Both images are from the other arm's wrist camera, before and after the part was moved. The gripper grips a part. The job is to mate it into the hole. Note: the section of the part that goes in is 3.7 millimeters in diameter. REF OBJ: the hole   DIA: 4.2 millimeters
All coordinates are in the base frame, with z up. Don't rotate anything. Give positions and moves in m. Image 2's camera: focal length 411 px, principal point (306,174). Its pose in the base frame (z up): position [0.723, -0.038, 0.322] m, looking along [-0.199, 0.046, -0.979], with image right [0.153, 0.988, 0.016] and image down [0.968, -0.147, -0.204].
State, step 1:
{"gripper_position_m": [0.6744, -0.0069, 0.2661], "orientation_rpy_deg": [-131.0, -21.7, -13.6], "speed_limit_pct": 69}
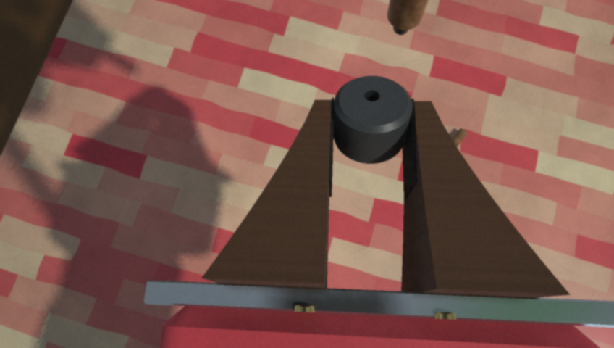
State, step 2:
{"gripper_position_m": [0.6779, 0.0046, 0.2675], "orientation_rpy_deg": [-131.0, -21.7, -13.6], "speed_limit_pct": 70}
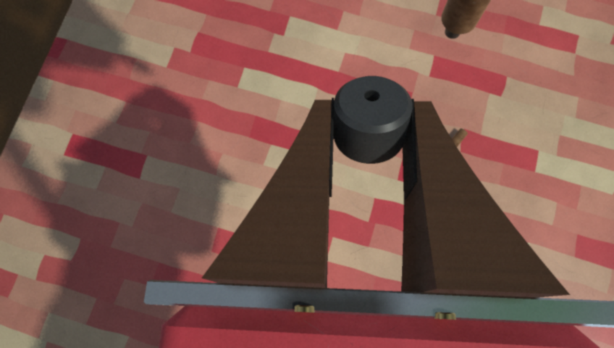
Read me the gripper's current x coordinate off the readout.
0.6779 m
